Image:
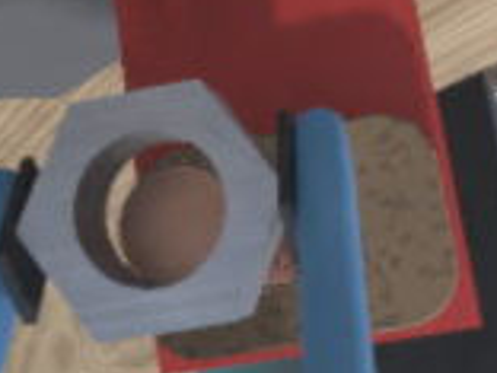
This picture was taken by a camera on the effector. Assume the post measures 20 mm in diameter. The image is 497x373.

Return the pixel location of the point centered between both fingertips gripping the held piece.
[165, 166]

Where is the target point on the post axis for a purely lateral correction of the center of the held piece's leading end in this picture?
[177, 226]

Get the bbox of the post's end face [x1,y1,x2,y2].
[120, 165, 238, 289]

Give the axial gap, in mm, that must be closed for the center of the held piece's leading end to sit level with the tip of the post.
Unclear when looking along the axis: about 0 to 15 mm. A look from the side would help.

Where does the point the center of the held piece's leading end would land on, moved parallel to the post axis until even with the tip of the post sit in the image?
[176, 212]

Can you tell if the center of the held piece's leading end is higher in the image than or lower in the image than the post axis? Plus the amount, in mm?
Higher, 2 mm

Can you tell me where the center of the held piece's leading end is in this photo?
[175, 212]

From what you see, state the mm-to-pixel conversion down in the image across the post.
6.9

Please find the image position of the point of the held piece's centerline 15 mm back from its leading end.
[152, 209]

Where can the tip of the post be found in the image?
[179, 226]

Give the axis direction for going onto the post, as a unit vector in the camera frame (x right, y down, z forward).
[0.16, 0.26, 0.95]

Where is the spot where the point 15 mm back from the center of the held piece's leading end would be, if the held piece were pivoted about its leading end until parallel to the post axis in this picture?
[148, 205]

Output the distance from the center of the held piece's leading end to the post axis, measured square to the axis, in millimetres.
2 mm
